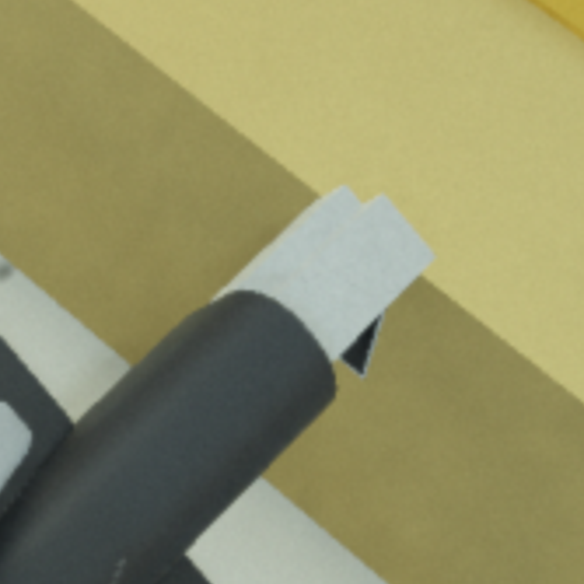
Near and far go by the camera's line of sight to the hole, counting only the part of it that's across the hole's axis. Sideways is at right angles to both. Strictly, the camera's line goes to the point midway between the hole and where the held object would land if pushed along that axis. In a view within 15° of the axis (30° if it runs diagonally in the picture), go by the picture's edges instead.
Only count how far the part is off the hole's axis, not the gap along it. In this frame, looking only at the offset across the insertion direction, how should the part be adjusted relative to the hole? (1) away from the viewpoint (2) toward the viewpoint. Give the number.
1

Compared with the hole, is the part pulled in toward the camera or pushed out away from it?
Pulled in

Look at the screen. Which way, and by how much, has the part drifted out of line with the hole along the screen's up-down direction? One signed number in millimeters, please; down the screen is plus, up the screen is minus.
-3 mm

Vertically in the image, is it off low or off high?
High

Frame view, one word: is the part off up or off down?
up

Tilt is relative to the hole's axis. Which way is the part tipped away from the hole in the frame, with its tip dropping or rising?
rising

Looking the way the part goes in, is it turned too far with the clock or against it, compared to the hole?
With it

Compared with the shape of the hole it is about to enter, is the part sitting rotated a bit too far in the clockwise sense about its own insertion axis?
Yes
